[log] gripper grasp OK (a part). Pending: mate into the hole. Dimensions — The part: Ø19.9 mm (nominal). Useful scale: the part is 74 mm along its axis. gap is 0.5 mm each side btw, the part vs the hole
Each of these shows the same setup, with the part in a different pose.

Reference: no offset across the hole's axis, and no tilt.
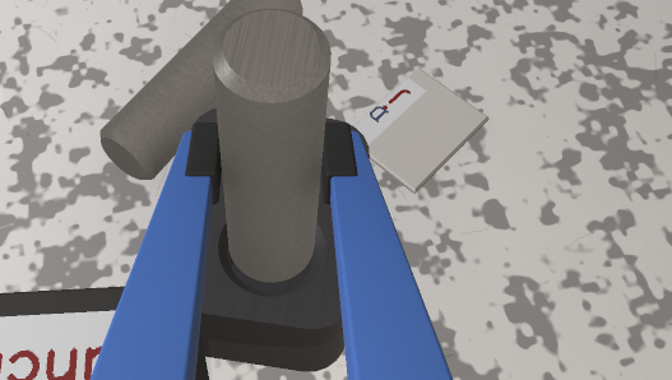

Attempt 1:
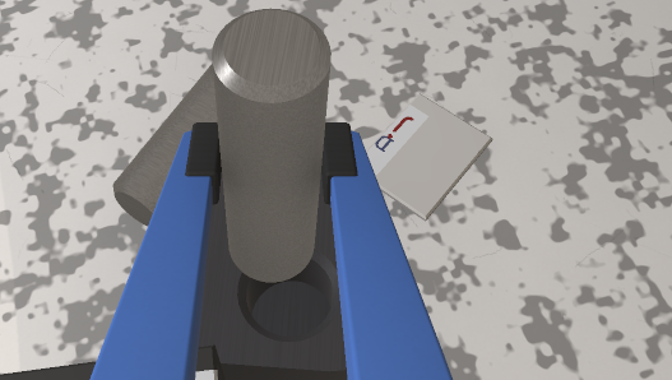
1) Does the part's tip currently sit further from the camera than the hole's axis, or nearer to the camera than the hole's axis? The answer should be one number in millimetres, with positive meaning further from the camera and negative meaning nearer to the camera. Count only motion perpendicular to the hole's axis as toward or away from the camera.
7
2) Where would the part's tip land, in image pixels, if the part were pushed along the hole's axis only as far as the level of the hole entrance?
(273,265)
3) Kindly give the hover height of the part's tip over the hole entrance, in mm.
11

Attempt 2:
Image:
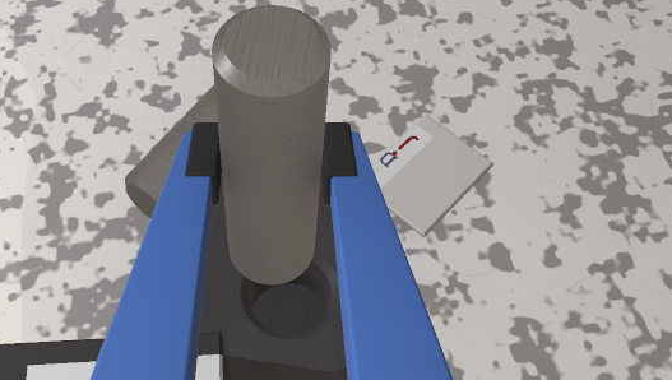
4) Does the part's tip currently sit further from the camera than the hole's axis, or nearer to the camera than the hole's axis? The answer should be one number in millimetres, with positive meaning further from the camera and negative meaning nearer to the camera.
2
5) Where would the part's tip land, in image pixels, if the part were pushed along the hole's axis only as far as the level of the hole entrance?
(271,282)
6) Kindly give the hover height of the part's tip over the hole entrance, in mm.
18

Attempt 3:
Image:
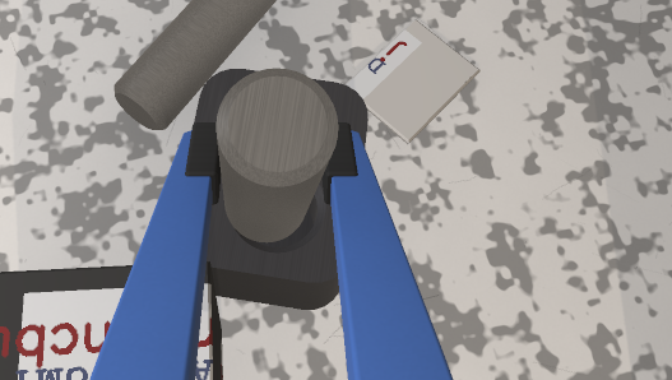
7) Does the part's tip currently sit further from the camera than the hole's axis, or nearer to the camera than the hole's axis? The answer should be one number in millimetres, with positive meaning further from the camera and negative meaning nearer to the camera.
-3
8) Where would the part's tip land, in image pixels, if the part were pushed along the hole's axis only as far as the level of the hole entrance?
(265,217)
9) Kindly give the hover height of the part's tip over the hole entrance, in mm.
12

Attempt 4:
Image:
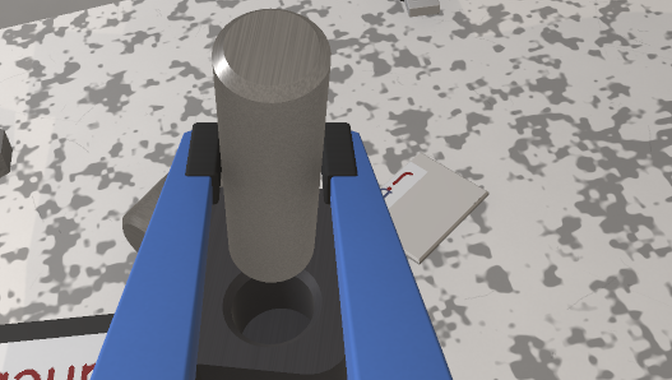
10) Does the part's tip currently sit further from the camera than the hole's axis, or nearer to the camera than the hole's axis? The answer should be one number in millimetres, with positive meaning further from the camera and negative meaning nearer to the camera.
1
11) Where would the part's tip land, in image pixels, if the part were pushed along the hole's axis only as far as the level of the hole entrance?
(280,298)
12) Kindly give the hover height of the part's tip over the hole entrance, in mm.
21

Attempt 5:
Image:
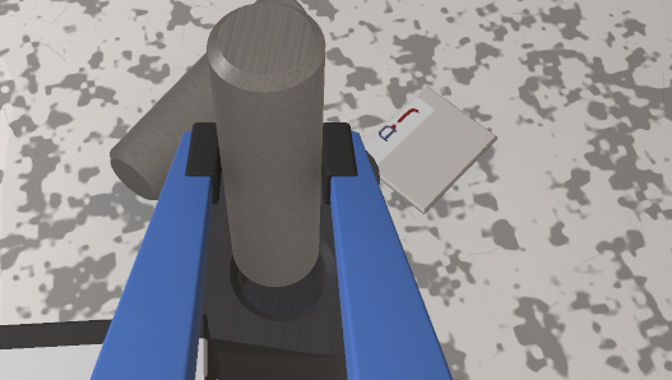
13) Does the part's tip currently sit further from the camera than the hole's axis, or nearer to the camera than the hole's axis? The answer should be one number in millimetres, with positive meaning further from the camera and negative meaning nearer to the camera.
3
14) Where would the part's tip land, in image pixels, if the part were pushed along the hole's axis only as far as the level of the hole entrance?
(275,258)
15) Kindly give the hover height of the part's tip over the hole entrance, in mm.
4

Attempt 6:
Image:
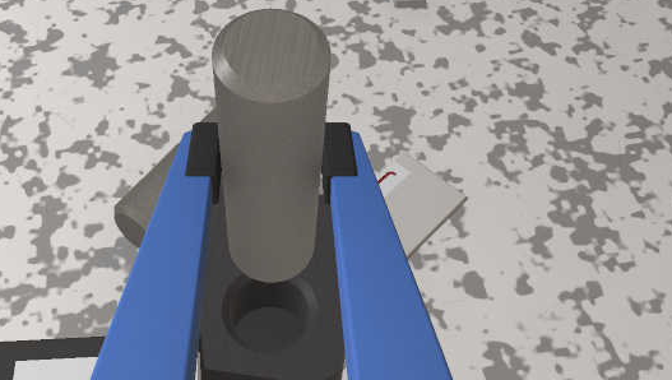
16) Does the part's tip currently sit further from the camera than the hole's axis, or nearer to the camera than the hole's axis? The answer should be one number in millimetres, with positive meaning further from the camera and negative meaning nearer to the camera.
0
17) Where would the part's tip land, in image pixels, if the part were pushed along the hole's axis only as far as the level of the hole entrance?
(270,308)
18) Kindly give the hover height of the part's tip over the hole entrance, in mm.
30

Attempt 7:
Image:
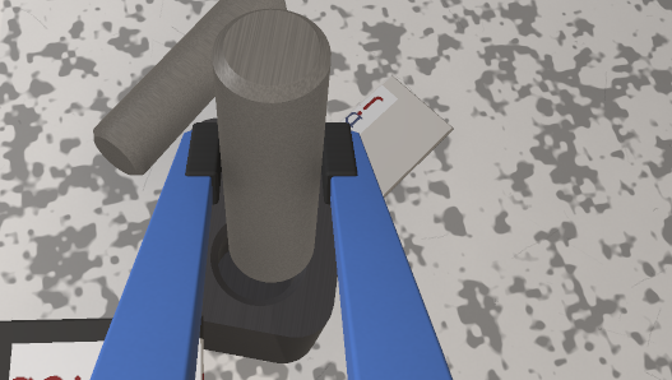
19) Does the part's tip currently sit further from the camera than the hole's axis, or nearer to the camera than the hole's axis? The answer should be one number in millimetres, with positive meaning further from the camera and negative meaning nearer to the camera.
-3
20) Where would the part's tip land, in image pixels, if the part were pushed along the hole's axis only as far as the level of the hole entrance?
(263,272)
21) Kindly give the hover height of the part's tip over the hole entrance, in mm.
20
